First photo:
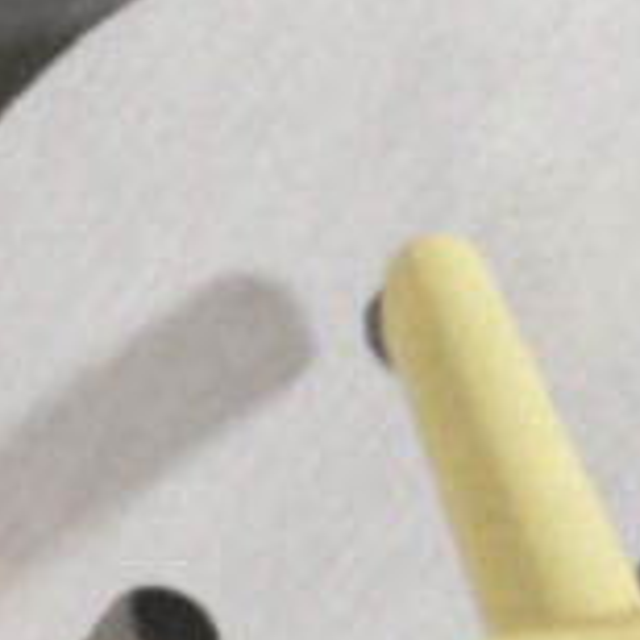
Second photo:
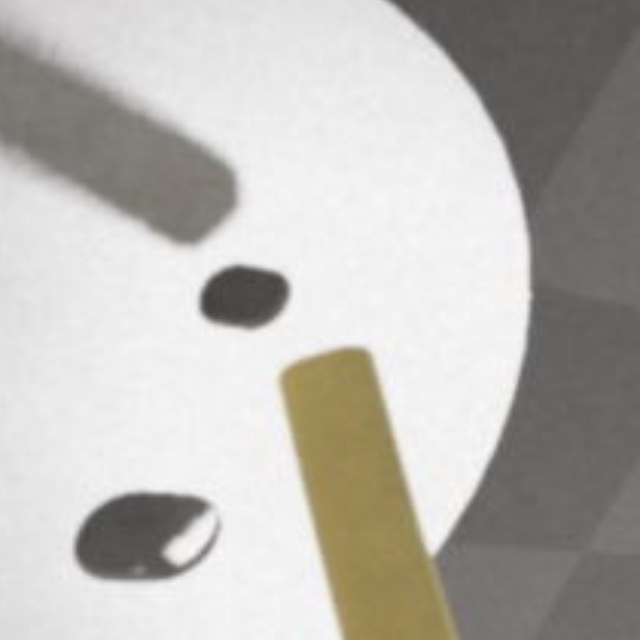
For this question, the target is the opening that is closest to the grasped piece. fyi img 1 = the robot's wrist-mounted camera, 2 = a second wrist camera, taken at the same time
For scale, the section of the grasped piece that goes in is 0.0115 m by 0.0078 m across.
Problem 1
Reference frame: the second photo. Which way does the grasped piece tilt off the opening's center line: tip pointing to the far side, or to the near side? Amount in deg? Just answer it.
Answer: 13 deg to the near side
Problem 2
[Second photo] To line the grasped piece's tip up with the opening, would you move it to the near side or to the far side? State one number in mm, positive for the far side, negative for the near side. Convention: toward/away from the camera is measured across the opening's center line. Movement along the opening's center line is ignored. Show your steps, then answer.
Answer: The second photo: tip at (325, 369), opening at (245, 297)
The first photo: tip at (433, 302), opening at (422, 314)
Let g be the gap along the axis, d the offset away from the second photo's camera, and s the offset to the right in the second photo
s ≈ 2.7 mm
In the second photo it looks 12.1 mm out along the axis: 0.6 g + 0.8 d - 0.01 s = 12.1
In the first photo it looks -1.3 mm out along the axis: 0.21 g - 0.78 d - 0.58 s = -1.3
Solving: g = 15.2 mm, d = 3.8 mm
Answer: -3.8
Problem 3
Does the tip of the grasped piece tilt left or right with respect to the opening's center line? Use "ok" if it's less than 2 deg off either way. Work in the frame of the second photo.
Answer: right
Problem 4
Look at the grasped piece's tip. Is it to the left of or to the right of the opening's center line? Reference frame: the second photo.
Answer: right
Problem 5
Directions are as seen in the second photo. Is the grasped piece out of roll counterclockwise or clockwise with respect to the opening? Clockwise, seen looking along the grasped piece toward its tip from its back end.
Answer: counterclockwise
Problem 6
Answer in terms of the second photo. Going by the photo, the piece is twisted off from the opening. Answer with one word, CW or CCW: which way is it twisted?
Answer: CCW
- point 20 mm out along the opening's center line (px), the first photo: (385, 359)
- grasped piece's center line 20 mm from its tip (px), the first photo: (480, 418)
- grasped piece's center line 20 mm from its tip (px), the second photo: (364, 520)
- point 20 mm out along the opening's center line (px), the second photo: (307, 386)
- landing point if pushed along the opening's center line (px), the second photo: (277, 303)
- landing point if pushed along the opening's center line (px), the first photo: (457, 274)
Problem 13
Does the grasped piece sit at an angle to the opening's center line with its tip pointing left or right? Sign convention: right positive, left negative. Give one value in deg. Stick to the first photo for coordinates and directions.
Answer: -16
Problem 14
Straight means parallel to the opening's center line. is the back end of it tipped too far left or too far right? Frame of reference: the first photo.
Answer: right
